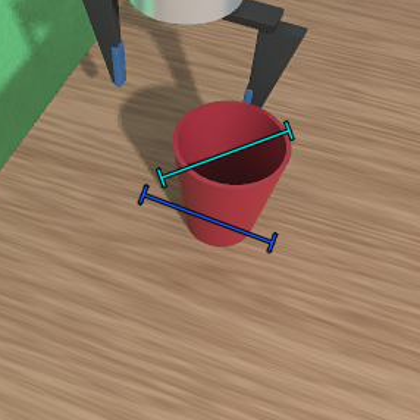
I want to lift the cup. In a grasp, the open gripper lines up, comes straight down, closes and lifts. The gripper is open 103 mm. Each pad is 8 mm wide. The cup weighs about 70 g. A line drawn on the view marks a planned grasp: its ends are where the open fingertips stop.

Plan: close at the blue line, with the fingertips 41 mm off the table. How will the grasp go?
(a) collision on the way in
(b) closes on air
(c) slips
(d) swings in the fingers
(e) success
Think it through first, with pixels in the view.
Open fingertips: (143, 194) and (272, 242)
Way in: clear.
The fingers overlap it by 51 mm from their tips.
They meet a corner or a slope.
That's too steep for friction to hold.
Answer: c
